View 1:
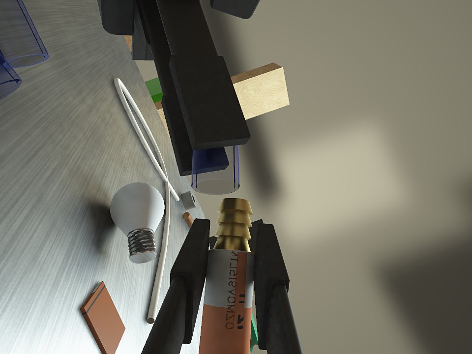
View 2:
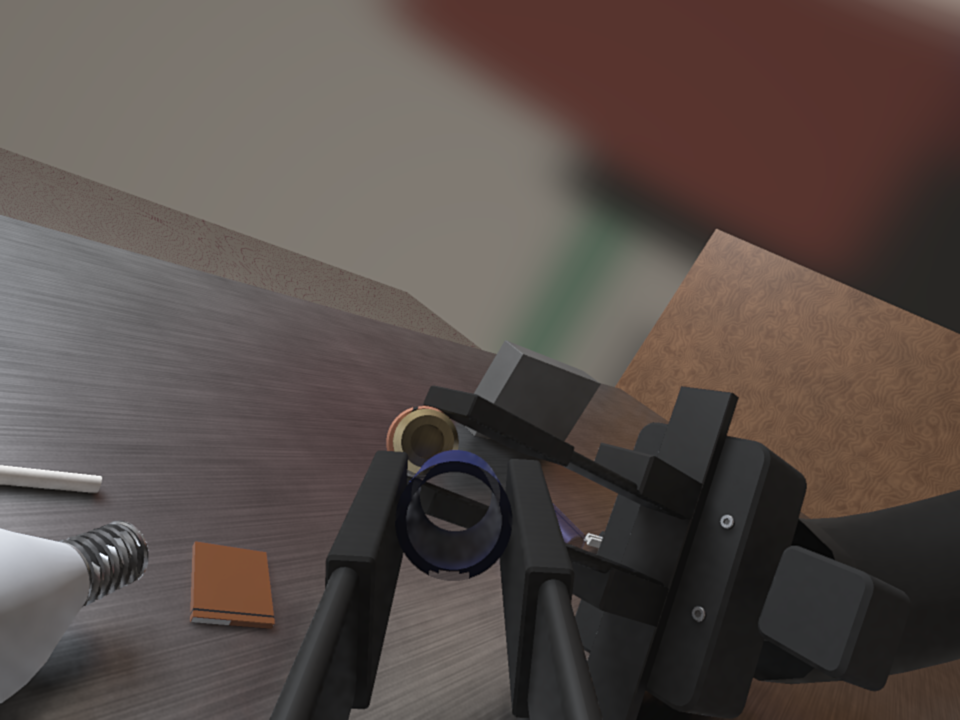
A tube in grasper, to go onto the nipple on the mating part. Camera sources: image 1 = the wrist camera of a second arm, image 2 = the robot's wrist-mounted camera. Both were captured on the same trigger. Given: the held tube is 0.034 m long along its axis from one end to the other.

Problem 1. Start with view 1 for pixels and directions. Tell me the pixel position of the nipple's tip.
(235, 201)
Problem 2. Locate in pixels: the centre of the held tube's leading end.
(215, 187)
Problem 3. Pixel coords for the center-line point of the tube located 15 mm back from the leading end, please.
(215, 155)
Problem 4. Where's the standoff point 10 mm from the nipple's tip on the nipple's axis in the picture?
(237, 180)
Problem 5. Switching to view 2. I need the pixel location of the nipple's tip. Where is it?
(427, 441)
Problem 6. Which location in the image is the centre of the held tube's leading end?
(455, 494)
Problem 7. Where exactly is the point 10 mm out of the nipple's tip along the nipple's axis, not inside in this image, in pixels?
(430, 441)
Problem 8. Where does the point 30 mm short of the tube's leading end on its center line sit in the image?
(454, 516)
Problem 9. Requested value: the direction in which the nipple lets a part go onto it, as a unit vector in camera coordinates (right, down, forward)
[-0.15, 0.14, 0.98]
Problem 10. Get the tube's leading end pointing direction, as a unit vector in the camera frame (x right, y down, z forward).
[-0.03, 0.10, 0.99]
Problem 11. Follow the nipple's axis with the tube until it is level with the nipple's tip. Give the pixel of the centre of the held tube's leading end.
(454, 493)
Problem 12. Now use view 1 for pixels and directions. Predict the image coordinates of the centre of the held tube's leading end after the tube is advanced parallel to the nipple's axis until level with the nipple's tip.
(214, 193)
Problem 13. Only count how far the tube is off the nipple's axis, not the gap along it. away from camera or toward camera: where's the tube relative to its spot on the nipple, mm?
toward camera, 10.5 mm
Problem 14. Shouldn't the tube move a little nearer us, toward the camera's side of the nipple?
No
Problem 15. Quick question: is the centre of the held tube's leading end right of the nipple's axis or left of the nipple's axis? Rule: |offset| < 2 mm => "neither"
Left
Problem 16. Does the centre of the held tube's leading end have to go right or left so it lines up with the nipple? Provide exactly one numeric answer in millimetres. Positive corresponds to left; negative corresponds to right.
-9.3
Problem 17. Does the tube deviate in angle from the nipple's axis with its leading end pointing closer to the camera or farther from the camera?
Closer
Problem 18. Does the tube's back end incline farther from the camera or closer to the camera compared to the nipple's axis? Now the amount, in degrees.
Farther, 5°
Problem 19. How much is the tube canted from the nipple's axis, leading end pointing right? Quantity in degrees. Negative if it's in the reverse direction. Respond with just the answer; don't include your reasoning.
5
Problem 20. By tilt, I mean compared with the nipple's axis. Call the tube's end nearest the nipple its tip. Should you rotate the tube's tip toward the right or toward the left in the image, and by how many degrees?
Toward the left, 5°
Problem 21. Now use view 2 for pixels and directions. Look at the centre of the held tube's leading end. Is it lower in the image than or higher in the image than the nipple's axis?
Lower
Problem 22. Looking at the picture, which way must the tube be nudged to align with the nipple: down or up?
Up
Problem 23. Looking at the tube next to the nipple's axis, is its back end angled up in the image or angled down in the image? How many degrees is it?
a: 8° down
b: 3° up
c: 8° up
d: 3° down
d
